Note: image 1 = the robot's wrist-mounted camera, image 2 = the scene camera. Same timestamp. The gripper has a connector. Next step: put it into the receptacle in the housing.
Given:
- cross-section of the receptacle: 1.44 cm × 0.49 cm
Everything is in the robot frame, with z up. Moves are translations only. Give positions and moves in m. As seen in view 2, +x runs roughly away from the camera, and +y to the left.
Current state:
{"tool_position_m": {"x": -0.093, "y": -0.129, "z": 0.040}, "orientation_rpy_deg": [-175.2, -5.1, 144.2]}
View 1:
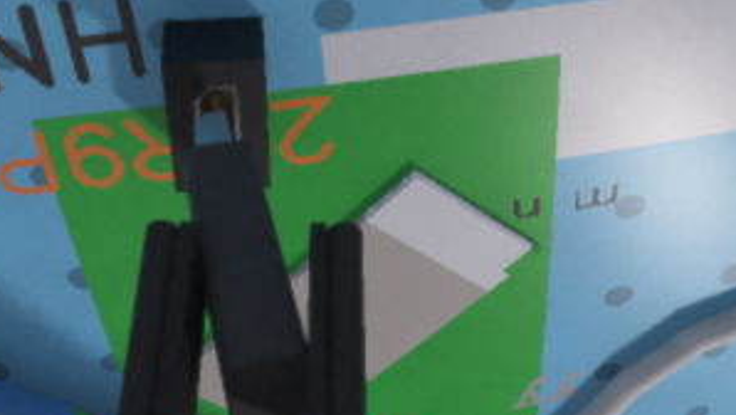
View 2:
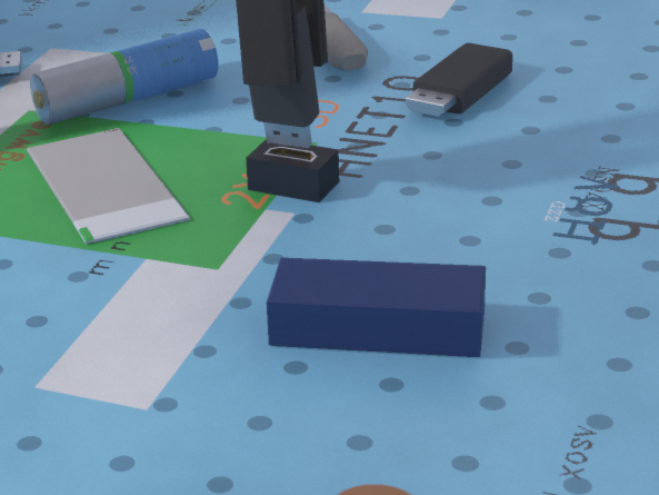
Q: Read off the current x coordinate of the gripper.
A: -0.093
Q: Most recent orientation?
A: [-175.2, -5.1, 144.2]
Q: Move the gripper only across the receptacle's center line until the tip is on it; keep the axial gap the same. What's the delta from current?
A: {"x": -0.001, "y": 0.000, "z": 0.000}
